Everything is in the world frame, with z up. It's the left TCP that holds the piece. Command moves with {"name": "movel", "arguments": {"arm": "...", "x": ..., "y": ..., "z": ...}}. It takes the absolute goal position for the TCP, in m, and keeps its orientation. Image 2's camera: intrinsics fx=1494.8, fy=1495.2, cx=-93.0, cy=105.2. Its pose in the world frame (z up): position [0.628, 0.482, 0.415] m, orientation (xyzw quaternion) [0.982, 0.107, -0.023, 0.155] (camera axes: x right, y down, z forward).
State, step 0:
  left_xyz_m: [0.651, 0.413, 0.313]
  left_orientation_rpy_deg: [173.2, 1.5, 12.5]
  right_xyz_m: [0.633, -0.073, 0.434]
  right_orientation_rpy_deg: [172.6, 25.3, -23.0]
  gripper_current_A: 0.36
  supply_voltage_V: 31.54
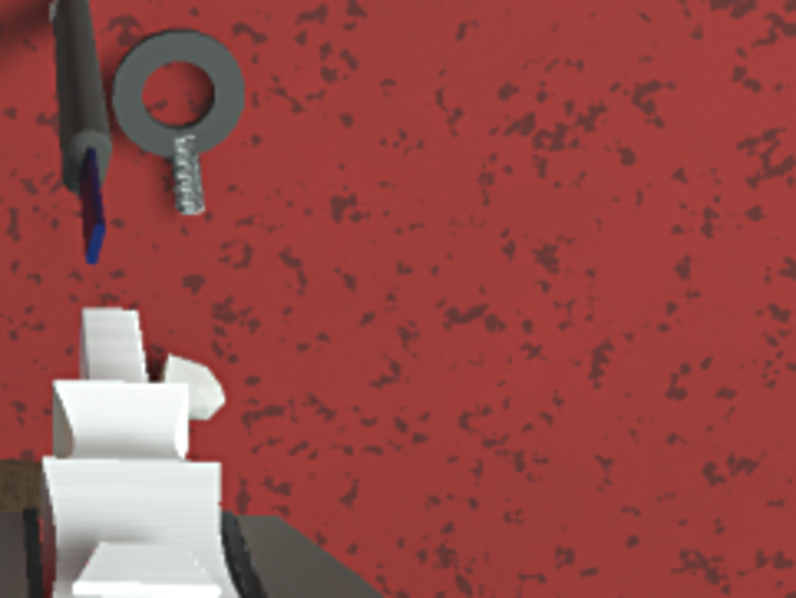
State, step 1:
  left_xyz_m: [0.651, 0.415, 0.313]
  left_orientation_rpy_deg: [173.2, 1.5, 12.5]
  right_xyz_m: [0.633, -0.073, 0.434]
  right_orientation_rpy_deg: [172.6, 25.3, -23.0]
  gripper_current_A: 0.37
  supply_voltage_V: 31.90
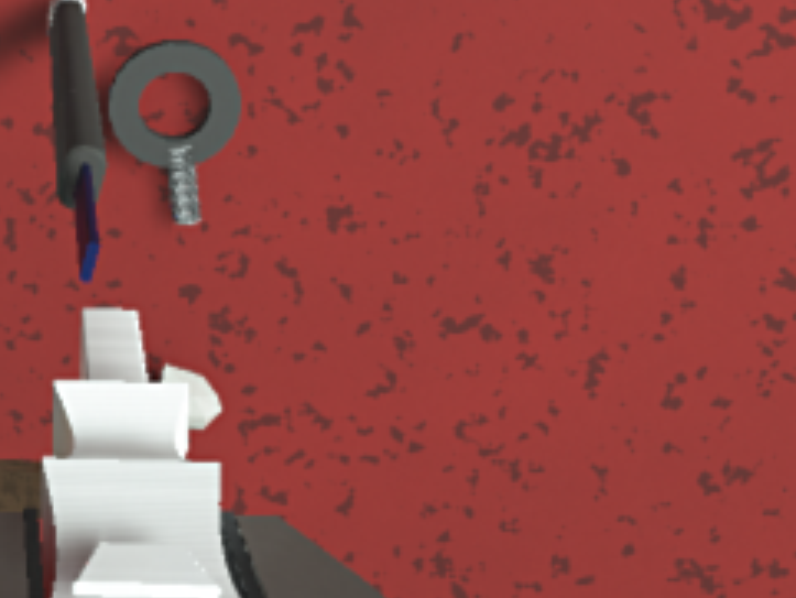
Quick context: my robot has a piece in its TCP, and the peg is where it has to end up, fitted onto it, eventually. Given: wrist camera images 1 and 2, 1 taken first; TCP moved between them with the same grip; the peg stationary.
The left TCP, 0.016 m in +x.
{"name": "movel", "arguments": {"arm": "left", "x": 0.667, "y": 0.415, "z": 0.313}}
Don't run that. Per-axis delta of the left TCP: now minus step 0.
[0.000, 0.002, 0.000]
